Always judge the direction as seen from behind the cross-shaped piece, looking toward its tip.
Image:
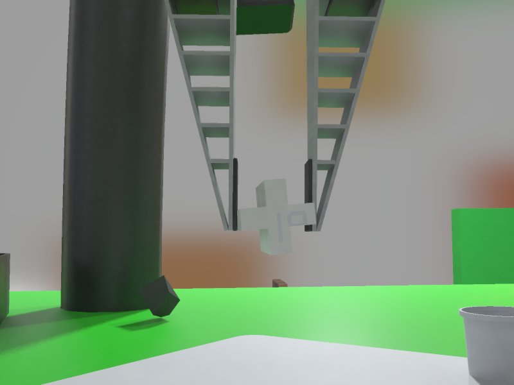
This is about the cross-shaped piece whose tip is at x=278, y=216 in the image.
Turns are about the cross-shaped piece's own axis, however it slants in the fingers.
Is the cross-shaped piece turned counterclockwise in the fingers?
No
